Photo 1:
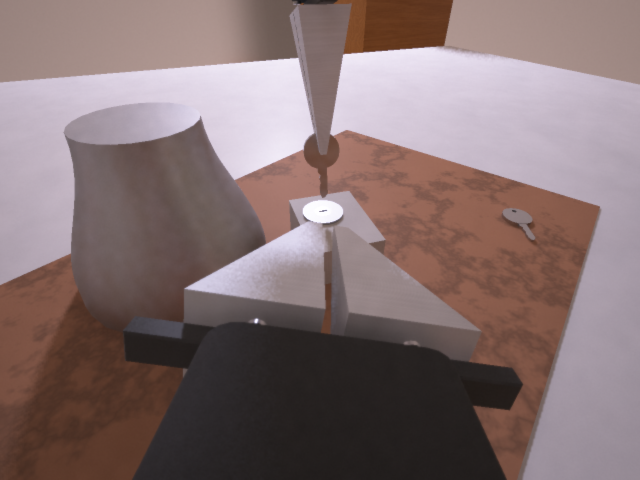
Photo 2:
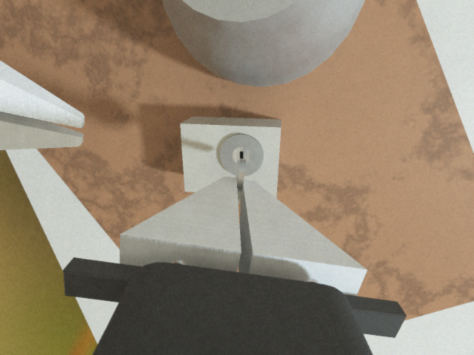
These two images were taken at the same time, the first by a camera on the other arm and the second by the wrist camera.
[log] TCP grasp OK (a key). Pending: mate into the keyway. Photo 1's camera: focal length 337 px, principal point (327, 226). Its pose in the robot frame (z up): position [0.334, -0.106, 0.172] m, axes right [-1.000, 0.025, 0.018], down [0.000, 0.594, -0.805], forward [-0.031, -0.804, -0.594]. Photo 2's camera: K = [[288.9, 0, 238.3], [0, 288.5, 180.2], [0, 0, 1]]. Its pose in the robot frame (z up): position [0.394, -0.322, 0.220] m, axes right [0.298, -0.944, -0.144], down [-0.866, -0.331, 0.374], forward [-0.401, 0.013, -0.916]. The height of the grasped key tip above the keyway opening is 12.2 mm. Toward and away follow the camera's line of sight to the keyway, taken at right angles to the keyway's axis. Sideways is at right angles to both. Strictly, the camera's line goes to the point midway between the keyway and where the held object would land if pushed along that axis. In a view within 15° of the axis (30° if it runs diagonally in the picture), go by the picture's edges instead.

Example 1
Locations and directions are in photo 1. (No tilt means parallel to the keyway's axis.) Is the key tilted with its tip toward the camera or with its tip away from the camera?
It's tilted 8° with its tip toward the camera.

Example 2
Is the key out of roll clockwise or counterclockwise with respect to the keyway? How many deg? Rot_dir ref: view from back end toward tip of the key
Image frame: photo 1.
9° clockwise
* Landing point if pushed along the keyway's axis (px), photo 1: (323, 211)
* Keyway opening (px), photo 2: (241, 155)
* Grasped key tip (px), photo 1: (323, 197)
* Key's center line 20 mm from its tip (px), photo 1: (322, 170)
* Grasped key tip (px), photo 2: (238, 161)
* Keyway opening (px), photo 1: (323, 211)
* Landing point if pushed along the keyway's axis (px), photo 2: (241, 156)

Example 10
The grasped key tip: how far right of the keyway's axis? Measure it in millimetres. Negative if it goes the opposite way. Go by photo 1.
0.1
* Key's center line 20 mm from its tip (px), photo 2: (238, 172)
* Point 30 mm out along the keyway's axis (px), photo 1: (323, 175)

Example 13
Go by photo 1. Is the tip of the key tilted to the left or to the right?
The tip is tilted to the right.
